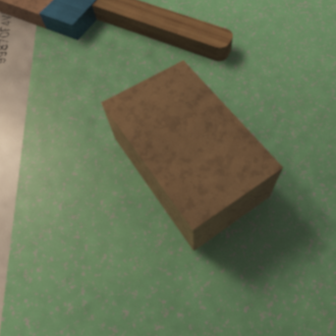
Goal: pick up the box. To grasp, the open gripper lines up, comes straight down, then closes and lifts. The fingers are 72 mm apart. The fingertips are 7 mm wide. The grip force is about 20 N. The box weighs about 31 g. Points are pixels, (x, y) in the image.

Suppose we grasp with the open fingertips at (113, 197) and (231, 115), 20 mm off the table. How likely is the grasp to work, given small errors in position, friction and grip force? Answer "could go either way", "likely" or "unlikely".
likely
